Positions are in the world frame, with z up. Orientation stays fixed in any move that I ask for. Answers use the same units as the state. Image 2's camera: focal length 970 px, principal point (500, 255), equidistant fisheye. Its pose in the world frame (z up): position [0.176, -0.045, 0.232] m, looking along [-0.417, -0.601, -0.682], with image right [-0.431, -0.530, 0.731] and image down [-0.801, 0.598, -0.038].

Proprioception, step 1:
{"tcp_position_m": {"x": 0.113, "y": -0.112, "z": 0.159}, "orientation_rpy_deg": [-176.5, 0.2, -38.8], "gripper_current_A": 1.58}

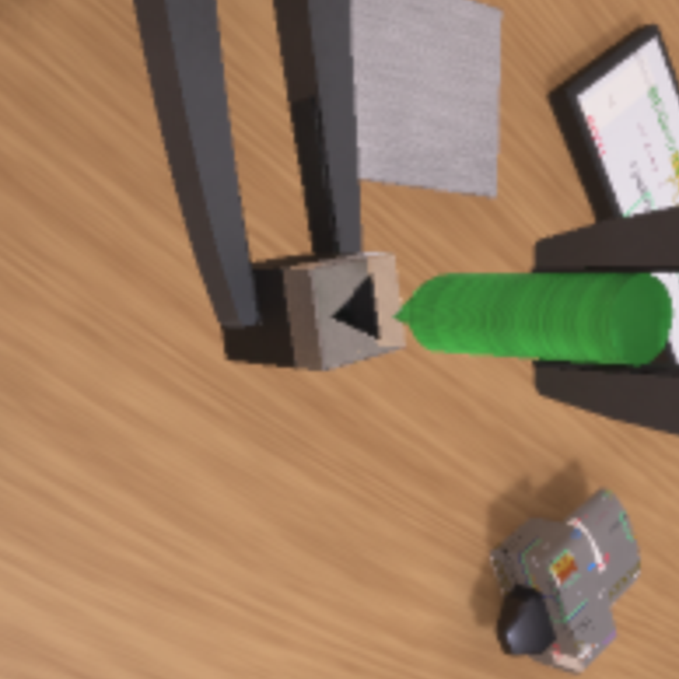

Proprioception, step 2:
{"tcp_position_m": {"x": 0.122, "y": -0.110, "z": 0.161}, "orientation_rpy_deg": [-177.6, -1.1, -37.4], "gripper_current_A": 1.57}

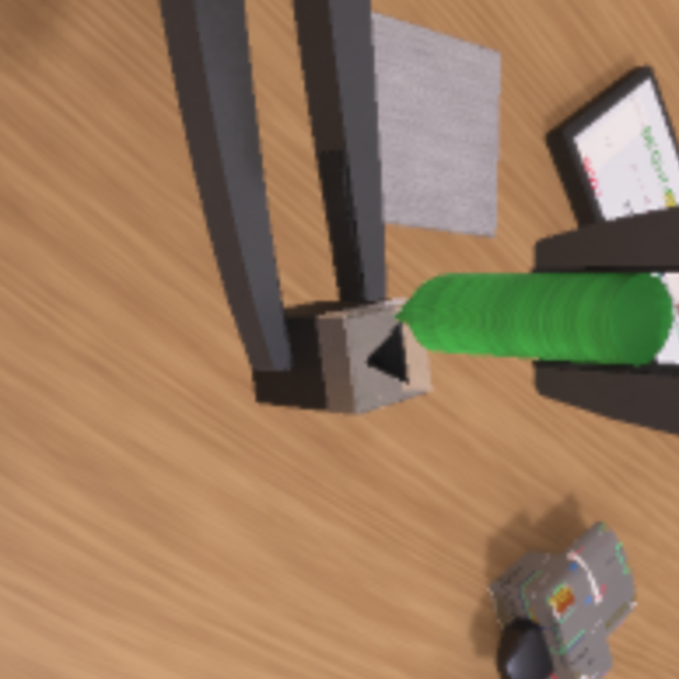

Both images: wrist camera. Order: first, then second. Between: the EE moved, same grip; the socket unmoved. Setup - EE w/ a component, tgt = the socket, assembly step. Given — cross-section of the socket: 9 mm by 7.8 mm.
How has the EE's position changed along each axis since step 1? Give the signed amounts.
{"x": 0.009, "y": 0.002, "z": 0.002}

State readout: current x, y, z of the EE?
{"x": 0.122, "y": -0.110, "z": 0.161}
